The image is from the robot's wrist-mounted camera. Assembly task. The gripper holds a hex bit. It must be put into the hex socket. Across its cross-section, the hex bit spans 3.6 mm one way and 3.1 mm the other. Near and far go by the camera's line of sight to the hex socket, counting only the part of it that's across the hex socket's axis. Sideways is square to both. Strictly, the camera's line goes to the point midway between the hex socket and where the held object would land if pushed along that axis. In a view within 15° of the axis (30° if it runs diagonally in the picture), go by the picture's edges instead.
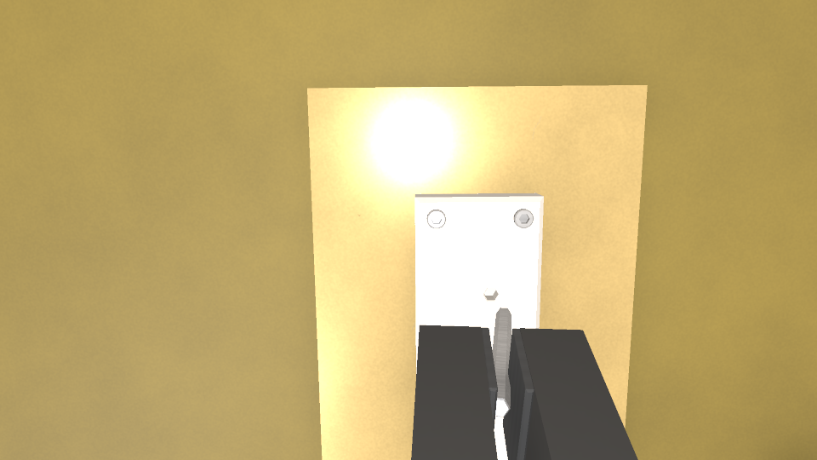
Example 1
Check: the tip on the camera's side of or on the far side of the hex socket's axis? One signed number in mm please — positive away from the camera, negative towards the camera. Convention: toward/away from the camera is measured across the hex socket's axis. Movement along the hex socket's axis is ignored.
-0.1
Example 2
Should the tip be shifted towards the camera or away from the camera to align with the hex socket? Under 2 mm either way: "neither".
neither
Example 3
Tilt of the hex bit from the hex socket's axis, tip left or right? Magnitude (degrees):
Right, 10.2 degrees
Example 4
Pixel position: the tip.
[503, 313]
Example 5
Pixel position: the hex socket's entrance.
[491, 294]
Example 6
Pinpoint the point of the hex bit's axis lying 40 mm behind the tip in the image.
[498, 401]
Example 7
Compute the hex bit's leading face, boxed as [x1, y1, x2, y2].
[496, 307, 511, 320]
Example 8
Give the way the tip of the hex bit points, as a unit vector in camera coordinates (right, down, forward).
[0.20, -0.18, 0.96]
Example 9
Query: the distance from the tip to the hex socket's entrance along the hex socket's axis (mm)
16.5 mm
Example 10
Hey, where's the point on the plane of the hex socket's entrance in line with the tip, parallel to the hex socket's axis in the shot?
[493, 293]
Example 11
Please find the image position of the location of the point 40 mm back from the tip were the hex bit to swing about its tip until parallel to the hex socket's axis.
[548, 399]
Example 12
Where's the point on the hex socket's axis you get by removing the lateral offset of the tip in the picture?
[502, 315]
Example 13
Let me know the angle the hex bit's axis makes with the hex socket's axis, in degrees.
11.0 degrees
